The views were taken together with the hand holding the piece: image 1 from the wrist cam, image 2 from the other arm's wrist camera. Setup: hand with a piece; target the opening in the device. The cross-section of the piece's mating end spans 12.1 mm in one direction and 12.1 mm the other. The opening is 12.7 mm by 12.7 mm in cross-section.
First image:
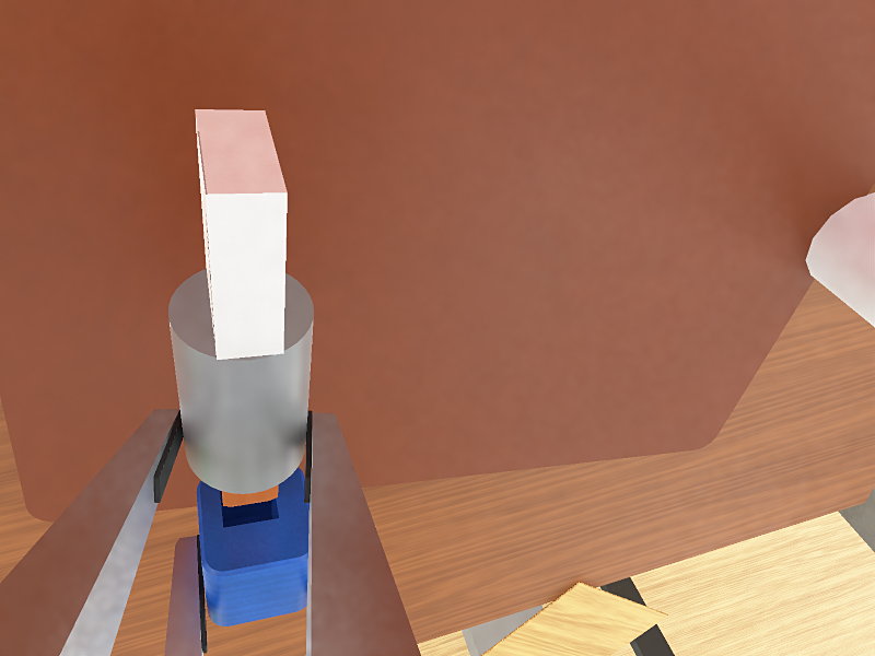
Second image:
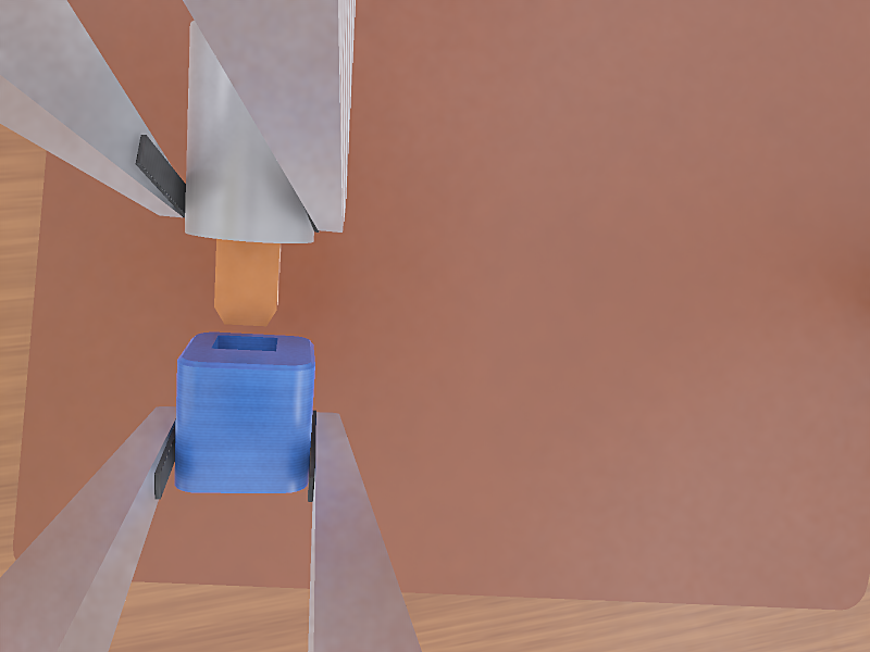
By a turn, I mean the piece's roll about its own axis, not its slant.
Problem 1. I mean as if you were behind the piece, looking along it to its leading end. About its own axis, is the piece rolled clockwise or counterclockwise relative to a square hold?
counterclockwise

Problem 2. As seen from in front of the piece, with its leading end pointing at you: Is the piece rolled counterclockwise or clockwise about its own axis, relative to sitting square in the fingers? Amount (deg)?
clockwise, 11.2 deg
